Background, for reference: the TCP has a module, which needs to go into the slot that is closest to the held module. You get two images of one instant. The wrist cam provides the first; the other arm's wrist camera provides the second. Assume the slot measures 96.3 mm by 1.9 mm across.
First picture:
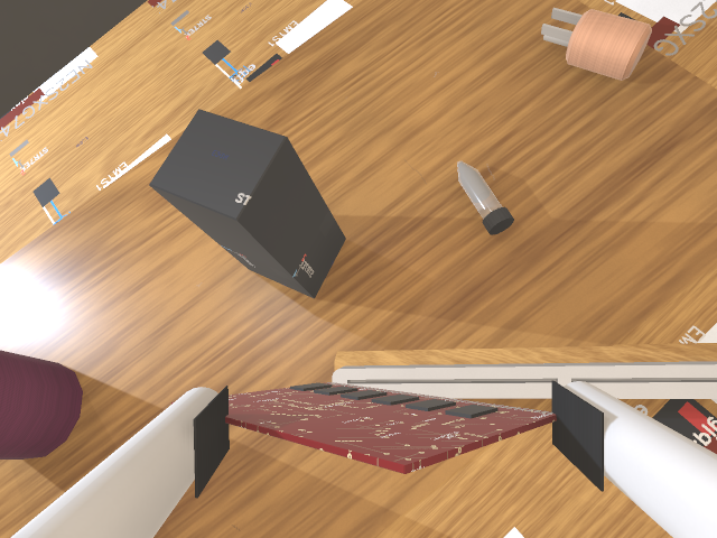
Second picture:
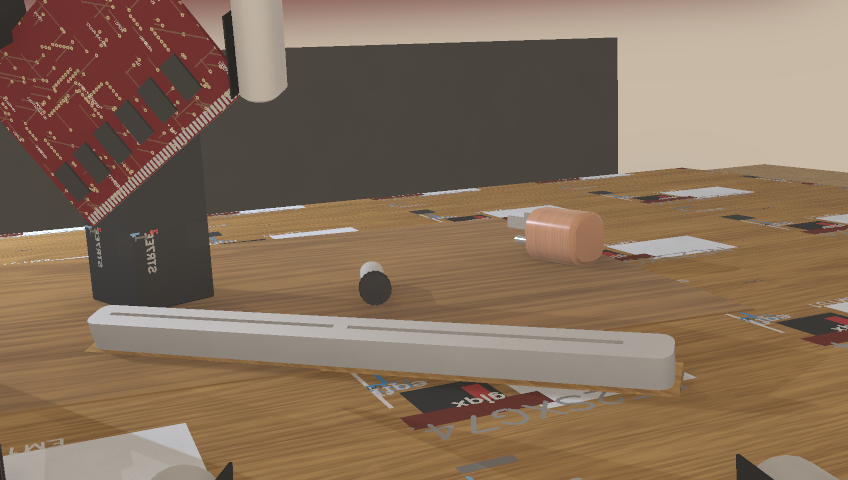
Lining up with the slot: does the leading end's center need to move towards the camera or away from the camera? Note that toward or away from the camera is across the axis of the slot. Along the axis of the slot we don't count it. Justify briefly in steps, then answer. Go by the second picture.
Leading end at (165, 162), slot at (216, 319)
Gap along the axis ≈ 61.9 mm
Pushed straight in, it lands at (207, 313)
Its miss has a component of 8.1 px away from the camera
Scale that way ≈ 1.23 px/mm
Offset = 8.1 / 1.23 = 6.6 mm
Final answer: towards
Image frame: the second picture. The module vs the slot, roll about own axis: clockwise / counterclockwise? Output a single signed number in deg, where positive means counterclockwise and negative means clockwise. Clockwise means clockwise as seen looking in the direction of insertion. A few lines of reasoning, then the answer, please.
Across its leading end, its midline runs from (97, 223) to (244, 92)
Matched to the slot, that would run from (95, 224) to (246, 91)
So it's rolled about 1° clockwise
Final answer: -1
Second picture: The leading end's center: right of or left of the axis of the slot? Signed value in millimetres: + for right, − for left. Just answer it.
-2.5
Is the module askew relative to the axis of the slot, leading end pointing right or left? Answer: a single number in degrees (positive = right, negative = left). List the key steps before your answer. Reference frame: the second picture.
Leading end at (165, 162)
50 mm back along its center line: (69, 47)
If it were straight, that would be at (125, 20)
The difference has a component of 63.8 px left
At about 3.12 px/mm, that's 63.8 / 3.12 = 20.4 mm
Its back end leans asin(20.4 / 50) = 24° that way, so its leading end points right
Final answer: +24
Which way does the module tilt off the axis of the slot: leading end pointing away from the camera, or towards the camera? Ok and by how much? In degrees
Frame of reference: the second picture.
towards, 23 deg
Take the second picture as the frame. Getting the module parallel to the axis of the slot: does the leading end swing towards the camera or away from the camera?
away
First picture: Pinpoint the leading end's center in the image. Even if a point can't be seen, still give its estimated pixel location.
(423, 396)
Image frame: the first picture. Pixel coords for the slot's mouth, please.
(447, 381)
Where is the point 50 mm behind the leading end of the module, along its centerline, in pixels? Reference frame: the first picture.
(311, 417)
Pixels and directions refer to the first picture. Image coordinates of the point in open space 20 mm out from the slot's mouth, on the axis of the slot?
(446, 388)
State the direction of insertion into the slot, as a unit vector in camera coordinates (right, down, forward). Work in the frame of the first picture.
[0.22, 0.08, 0.97]
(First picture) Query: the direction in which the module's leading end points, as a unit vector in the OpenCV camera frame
[0.71, 0.07, 0.70]
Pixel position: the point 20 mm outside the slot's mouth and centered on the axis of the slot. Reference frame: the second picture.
(203, 272)
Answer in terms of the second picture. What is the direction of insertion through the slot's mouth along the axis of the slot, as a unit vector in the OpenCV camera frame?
[0.14, 0.89, 0.43]
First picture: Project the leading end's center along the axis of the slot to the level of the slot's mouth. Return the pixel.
(434, 373)
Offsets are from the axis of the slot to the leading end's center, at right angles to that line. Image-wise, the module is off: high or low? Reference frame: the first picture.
High
